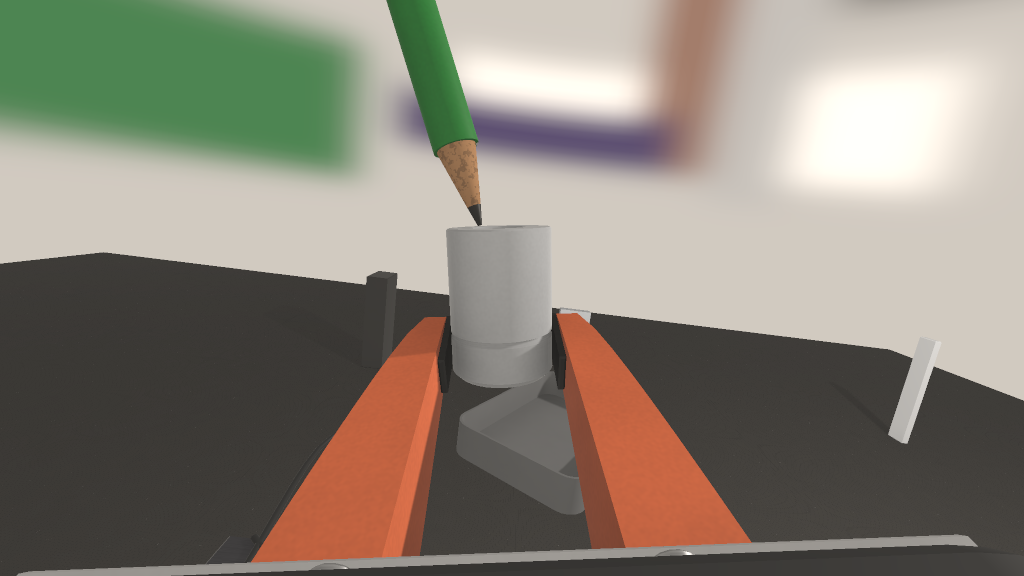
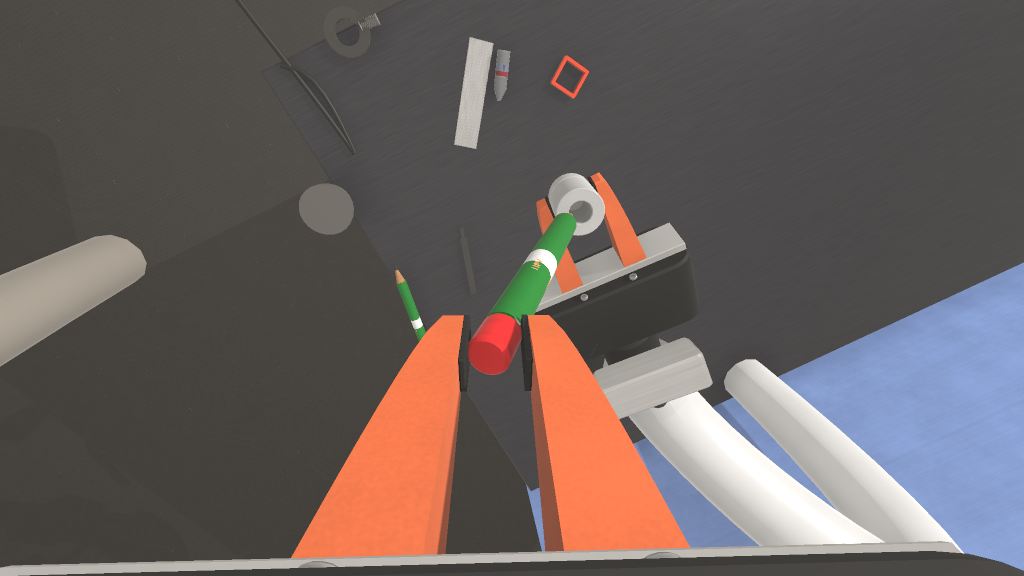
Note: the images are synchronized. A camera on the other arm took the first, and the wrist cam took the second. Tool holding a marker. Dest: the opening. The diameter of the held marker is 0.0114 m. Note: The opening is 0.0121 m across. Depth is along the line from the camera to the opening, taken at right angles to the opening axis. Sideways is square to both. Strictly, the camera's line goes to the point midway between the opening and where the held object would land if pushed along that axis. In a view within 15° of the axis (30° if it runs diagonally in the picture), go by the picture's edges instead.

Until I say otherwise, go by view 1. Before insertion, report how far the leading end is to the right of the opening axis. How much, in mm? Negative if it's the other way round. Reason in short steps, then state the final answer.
Leading end at [479, 225], opening at [498, 227]
Gap along the axis ≈ 0.5 mm
Pushed straight in, it lands at [480, 227]
Its miss has a component of 18.8 px to the left
Scale that way ≈ 4.09 px/mm
Offset = 18.8 / 4.09 = 4.6 mm
Answer: -4.6

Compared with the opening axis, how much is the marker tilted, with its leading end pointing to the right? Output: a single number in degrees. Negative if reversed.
15

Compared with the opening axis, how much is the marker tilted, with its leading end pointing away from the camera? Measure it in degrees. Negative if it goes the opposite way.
-10

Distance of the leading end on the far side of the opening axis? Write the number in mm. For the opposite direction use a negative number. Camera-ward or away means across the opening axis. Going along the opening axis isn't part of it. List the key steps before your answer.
View 1: leading end at [479, 225], opening at [498, 227]
View 2: leading end at [571, 213], opening at [580, 212]
Let g be the gap along the axis, d the offset away from view 1's camera, and s the offset to the right in view 1
s ≈ -4.6 mm
In view 1 it looks 0.6 mm out along the axis: 1.0 g + 0.04 d = 0.6
In view 2 it looks -2.2 mm out along the axis: 0.35 g - 0.93 d + 0.1 s = -2.2
Solving: g = 0.5 mm, d = 2.1 mm
Answer: 2.1
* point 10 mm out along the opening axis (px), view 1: [497, 184]
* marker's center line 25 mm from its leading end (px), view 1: [449, 127]
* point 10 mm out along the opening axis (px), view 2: [584, 218]
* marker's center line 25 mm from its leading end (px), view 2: [562, 227]
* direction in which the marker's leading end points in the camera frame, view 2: [0.28, -0.42, 0.86]
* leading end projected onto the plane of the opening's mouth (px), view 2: [570, 213]

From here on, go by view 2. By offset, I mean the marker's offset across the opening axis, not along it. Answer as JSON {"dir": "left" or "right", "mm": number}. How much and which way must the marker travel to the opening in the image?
{"dir": "right", "mm": 4.4}
